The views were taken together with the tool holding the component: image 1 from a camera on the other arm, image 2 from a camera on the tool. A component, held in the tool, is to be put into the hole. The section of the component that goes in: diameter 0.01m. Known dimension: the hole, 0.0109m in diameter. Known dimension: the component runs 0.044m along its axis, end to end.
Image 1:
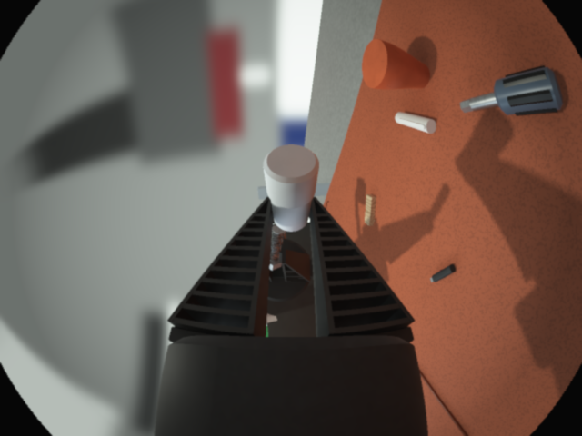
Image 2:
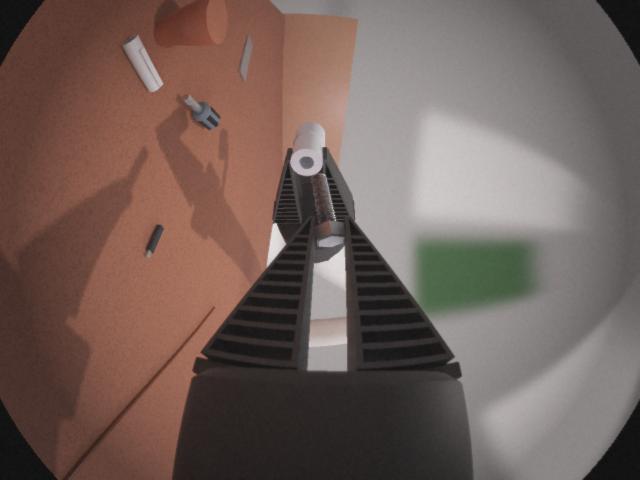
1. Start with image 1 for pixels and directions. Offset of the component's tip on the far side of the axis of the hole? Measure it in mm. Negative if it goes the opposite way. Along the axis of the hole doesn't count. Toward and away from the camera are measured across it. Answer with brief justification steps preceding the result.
Tip at x=278, y=228, hole at x=291, y=215
Gap along the axis ≈ 19.9 mm
Pushed straight in, it lands at x=277, y=214
Its miss has a component of 1.9 px farther from the camera
Scale that way ≈ 1.32 px/mm
Offset = 1.9 / 1.32 = 1.4 mm
=> 1.4
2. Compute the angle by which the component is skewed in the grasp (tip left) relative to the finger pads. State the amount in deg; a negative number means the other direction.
-11
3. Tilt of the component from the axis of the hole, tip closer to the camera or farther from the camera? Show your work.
Tip at x=278, y=228
30 mm back along its center line: x=274, y=253
If it were straight, that would be at x=280, y=245
The difference has a component of 8.3 px closer to the camera
At about 1.08 px/mm, that's 8.3 / 1.08 = 7.7 mm
Its rear end leans asin(7.7 / 30) = 15° that way, so its tip points farther from the camera
=> farther
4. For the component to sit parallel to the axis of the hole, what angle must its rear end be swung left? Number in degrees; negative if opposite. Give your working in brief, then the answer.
Tip at x=278, y=228
30 mm back along its center line: x=274, y=253
If it were straight, that would be at x=280, y=245
The difference has a component of 6.8 px left
At about 1.18 px/mm, that's 6.8 / 1.18 = 5.8 mm
Its rear end leans asin(5.8 / 30) = 11° that way, so its tip points right
=> -11
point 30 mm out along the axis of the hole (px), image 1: x=291, y=235
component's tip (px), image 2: x=318, y=177
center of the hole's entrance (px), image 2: x=306, y=162
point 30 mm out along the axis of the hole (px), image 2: x=303, y=189
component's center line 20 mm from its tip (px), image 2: x=323, y=204
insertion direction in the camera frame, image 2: [0.02, -0.77, 0.64]
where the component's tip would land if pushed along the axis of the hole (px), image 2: x=319, y=161
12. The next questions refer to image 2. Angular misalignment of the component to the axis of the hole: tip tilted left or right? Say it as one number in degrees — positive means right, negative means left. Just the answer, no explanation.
-12
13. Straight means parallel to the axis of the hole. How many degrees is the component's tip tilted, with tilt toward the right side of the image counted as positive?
-12°
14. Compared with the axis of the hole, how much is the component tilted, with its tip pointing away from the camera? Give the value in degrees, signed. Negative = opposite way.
-14
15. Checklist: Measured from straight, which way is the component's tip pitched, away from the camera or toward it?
The tip is pitched 14° toward the camera.
